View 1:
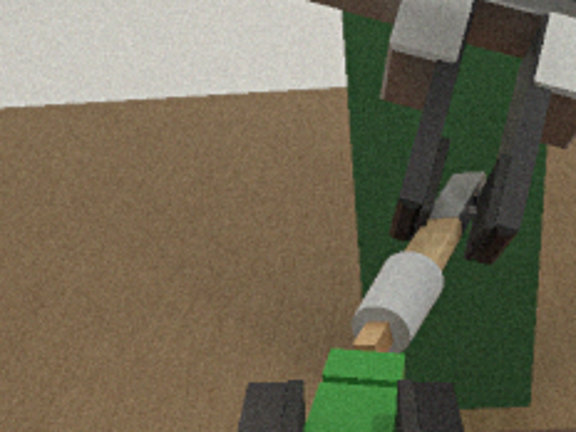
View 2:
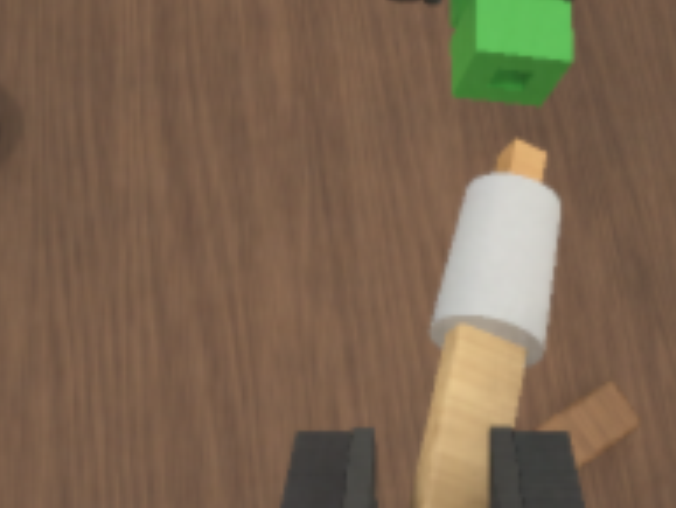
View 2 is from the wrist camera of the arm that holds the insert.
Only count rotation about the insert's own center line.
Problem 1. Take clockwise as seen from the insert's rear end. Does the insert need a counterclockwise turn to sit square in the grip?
yes
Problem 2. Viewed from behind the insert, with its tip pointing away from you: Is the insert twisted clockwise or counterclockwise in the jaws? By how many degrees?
clockwise, 26°
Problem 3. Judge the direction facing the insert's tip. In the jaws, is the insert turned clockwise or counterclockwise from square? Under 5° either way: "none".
counterclockwise
